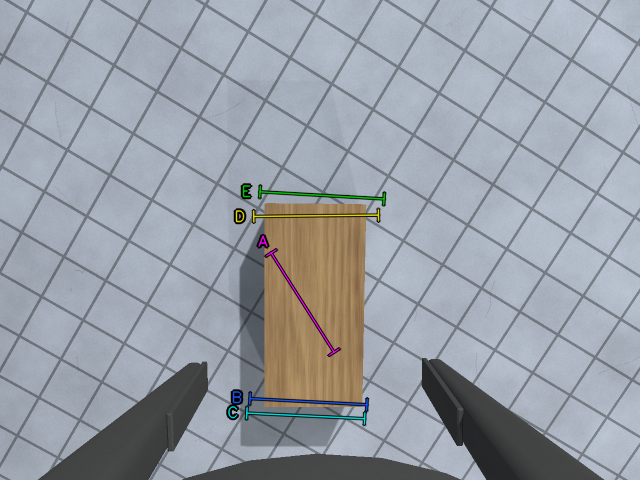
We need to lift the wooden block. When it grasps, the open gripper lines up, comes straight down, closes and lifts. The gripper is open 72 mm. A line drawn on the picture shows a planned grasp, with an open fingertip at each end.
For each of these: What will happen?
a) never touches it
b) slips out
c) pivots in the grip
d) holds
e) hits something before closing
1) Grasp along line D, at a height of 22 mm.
d
